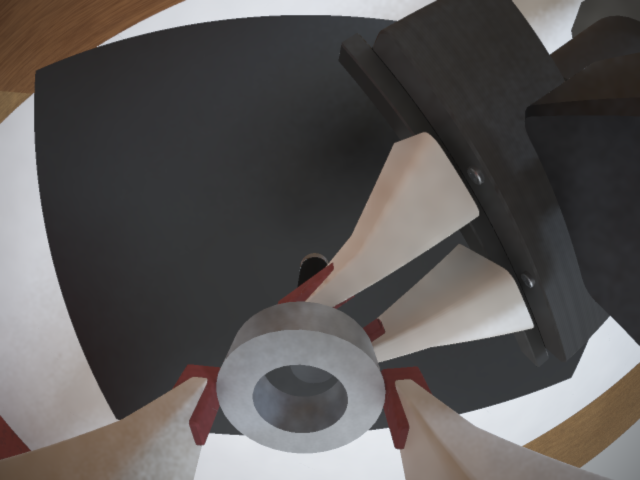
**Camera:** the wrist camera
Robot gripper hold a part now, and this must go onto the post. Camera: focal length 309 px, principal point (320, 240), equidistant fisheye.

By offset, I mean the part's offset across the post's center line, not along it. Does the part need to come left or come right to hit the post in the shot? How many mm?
Right, 3.2 mm
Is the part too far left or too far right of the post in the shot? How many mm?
Left, 3.2 mm
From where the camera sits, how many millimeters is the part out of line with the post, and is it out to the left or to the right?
3.2 mm, to the left
